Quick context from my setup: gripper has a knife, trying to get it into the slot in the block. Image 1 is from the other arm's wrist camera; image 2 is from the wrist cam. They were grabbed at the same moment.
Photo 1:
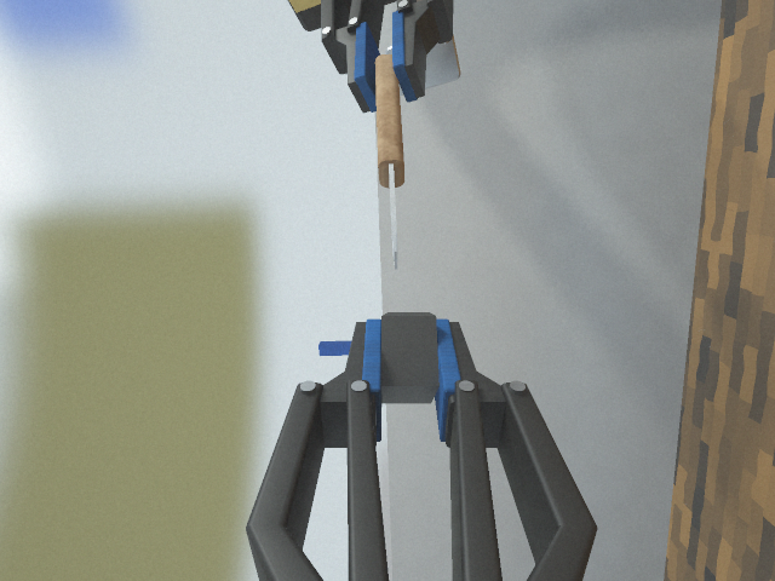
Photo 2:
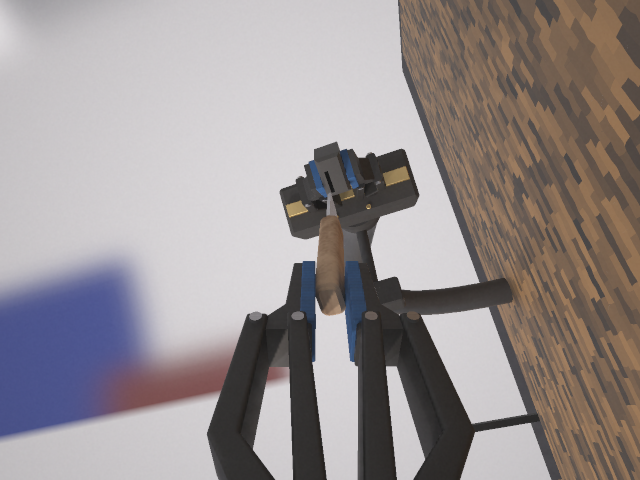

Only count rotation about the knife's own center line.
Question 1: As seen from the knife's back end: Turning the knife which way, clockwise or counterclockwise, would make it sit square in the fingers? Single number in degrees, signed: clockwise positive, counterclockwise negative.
17

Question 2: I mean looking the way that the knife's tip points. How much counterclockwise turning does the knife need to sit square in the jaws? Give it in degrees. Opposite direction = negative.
-17
